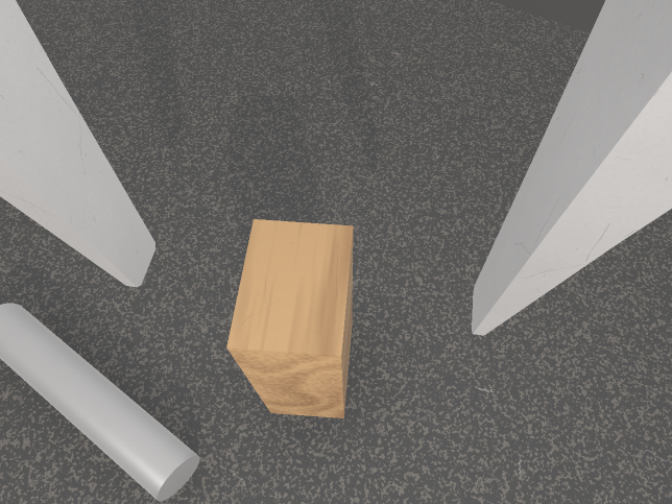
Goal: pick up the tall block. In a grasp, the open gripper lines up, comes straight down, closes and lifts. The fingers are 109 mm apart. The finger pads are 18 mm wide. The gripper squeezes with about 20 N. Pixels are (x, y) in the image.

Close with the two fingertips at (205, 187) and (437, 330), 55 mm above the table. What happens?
It slips out as the fingers close.
